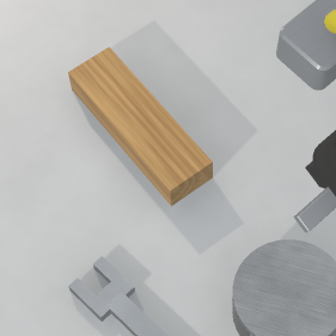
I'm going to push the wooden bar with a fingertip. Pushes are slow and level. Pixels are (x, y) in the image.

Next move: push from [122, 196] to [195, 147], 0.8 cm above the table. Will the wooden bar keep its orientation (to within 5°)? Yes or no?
No
